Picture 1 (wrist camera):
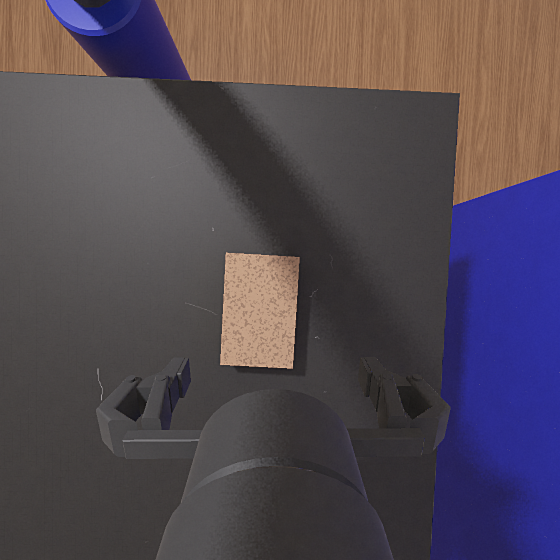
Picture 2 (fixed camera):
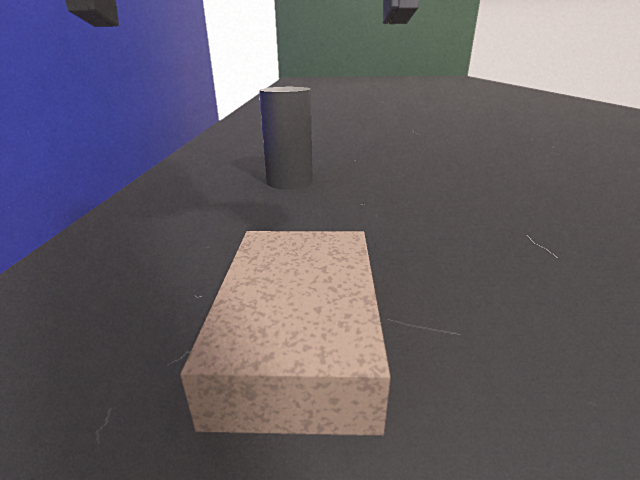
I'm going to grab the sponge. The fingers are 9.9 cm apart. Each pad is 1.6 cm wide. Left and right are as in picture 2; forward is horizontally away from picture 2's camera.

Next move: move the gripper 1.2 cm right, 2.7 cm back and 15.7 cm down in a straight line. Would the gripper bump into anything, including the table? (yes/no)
yes
